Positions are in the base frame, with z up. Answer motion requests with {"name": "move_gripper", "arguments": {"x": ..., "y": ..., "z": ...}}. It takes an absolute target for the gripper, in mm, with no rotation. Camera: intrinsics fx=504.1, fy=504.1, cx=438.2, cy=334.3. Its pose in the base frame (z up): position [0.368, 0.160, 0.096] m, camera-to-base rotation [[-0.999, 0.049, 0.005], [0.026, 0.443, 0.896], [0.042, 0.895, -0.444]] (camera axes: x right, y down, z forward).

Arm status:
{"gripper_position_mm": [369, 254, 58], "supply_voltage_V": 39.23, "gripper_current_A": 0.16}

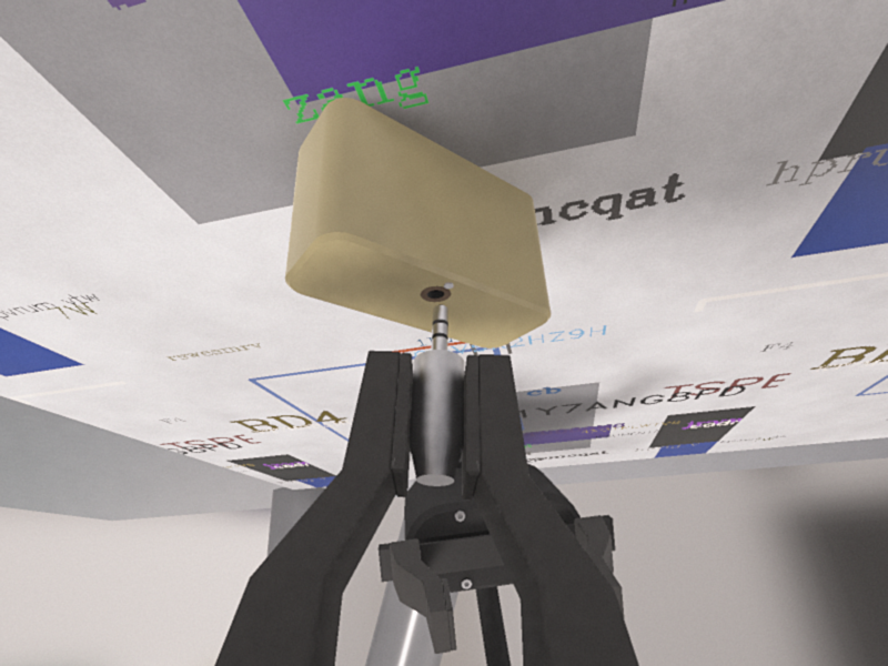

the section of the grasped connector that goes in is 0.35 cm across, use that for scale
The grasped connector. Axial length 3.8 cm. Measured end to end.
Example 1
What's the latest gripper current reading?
0.16 A
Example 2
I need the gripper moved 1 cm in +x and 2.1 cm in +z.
{"name": "move_gripper", "arguments": {"x": 379, "y": 254, "z": 79}}
